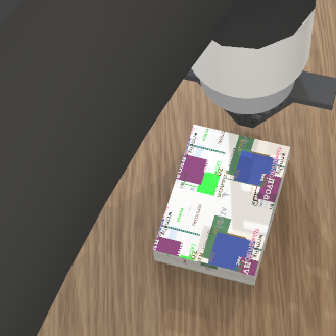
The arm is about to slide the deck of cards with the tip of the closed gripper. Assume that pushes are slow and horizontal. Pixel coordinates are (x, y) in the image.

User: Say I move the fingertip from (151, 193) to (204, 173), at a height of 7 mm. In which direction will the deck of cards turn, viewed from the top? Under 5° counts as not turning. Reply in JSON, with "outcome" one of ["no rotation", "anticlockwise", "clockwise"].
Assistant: {"outcome": "clockwise"}
